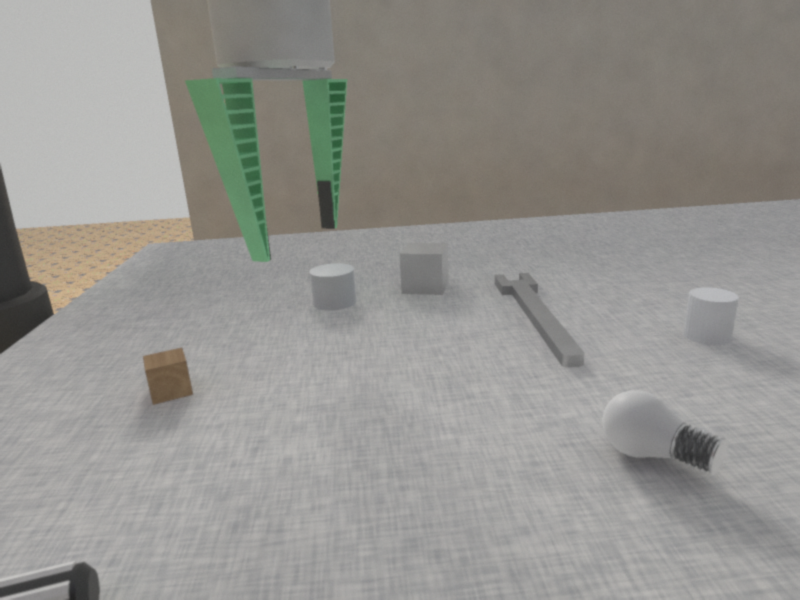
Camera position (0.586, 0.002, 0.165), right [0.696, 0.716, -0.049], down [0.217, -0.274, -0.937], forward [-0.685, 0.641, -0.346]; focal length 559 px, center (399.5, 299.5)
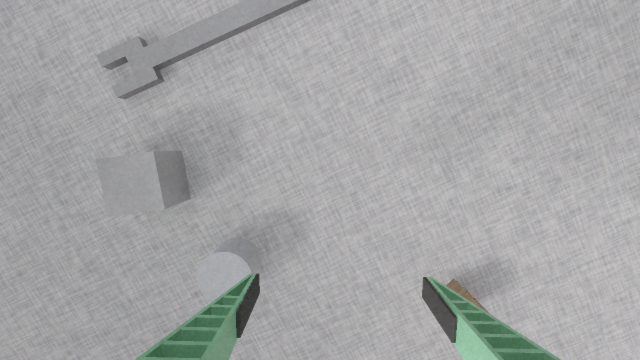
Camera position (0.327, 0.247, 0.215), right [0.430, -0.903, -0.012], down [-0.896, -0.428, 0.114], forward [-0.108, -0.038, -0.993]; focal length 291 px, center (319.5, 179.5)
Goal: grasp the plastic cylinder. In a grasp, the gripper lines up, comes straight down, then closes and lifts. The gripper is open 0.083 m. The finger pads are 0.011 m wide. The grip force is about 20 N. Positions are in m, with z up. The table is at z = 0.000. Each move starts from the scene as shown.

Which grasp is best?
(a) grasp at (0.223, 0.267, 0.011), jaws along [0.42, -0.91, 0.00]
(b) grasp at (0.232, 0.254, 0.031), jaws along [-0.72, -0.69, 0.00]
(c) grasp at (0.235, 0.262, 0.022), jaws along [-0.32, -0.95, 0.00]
(a)

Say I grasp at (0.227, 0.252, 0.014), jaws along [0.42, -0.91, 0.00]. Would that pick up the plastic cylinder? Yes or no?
Yes

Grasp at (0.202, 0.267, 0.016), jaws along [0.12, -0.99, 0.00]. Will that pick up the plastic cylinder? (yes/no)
no

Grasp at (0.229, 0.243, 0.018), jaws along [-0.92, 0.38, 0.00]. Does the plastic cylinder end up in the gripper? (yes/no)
no

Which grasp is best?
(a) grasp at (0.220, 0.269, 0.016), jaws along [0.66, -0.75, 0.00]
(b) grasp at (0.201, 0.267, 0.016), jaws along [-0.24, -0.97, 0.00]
(a)

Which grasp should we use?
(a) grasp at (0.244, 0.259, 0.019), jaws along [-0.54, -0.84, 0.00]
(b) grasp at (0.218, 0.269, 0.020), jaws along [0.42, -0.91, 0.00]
(b)
